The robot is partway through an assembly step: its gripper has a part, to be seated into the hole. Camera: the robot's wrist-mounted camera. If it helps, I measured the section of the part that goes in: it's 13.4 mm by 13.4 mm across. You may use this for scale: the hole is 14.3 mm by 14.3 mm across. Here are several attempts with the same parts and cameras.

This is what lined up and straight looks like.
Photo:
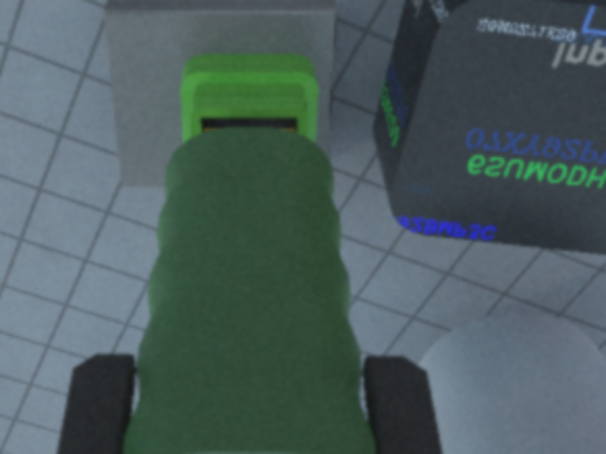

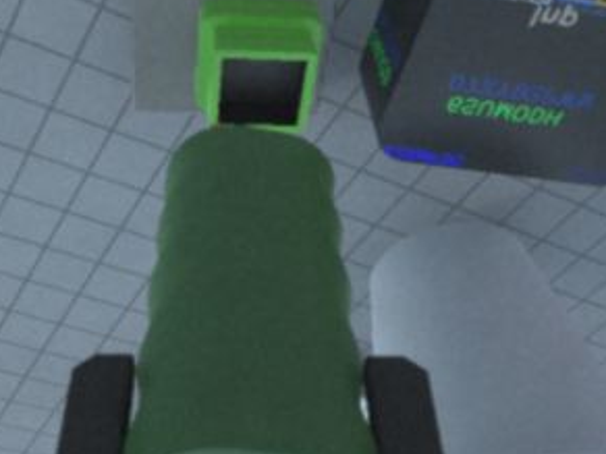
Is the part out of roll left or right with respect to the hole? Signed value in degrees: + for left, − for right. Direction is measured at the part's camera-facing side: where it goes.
-6
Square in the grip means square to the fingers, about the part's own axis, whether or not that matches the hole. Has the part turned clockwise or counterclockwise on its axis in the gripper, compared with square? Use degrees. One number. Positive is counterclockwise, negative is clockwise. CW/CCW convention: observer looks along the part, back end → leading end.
-10
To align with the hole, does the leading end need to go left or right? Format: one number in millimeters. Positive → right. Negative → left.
3
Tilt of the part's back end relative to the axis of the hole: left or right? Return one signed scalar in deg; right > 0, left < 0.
-3

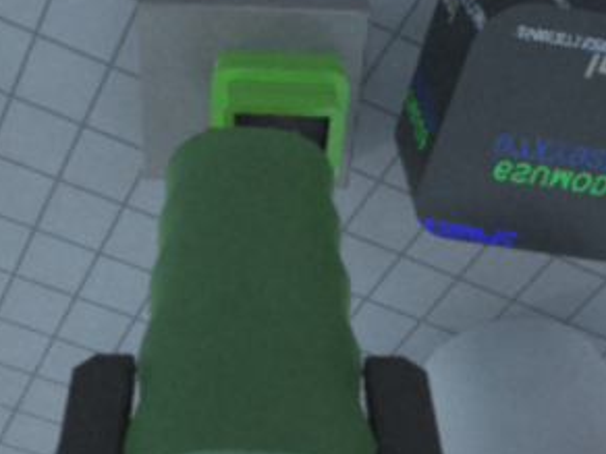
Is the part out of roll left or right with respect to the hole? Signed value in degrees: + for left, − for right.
-2
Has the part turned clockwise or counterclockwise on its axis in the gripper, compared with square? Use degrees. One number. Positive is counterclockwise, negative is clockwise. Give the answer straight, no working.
-4
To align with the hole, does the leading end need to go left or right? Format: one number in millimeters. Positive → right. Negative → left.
5
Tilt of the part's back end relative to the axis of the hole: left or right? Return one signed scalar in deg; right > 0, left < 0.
0

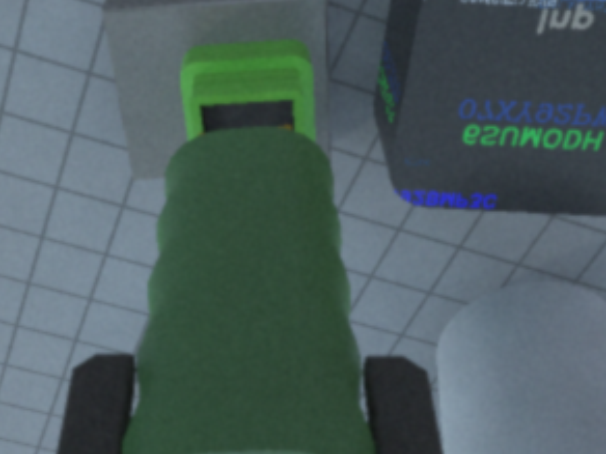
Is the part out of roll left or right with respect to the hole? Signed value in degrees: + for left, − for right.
2
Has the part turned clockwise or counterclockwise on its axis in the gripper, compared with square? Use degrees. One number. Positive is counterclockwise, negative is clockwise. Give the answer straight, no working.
6
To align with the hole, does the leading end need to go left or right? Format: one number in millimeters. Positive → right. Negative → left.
0
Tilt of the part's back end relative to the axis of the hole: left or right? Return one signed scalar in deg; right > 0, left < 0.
0

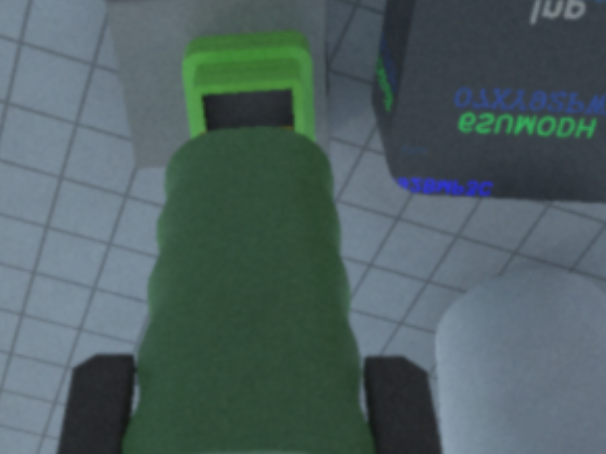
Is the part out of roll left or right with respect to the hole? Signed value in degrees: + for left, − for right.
0
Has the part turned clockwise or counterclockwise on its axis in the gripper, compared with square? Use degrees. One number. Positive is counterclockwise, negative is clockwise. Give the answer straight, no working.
4
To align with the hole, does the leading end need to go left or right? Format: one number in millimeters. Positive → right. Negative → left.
0
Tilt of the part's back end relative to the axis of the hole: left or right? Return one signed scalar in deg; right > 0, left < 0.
0

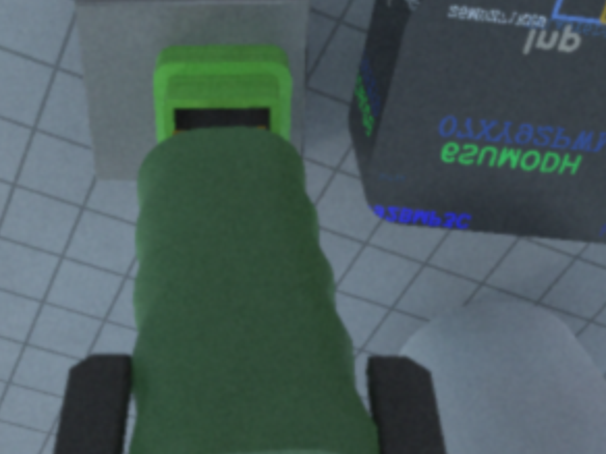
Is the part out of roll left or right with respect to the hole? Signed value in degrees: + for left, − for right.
0
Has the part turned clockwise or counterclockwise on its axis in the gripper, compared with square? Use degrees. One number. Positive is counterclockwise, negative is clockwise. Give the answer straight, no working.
-1
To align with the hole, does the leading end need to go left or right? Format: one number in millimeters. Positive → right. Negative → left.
1
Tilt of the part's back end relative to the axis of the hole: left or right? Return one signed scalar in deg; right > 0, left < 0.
4

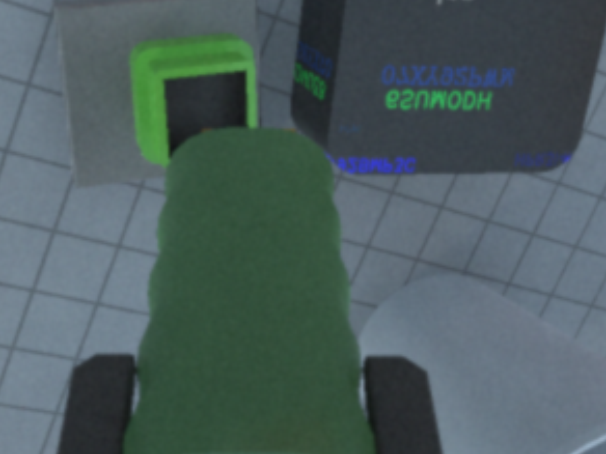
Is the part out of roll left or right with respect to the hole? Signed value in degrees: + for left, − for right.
1
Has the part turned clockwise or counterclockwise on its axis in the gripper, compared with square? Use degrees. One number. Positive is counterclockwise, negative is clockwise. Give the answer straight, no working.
1
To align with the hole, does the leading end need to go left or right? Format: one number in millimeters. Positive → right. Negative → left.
-2
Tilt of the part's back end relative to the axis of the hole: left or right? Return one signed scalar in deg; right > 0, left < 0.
-16
